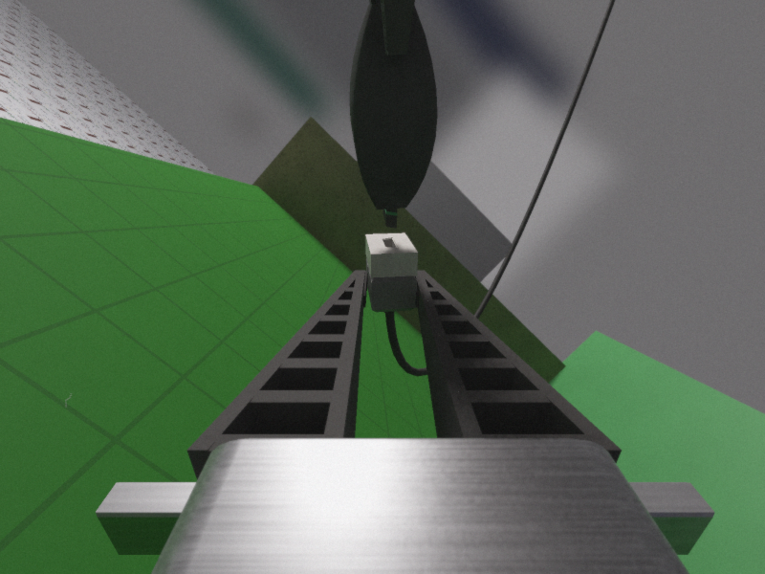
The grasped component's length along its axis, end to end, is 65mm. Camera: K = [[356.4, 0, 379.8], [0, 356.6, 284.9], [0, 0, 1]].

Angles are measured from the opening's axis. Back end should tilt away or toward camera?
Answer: away
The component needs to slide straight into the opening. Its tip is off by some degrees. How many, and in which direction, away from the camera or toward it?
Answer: 14 degrees, away from the camera.
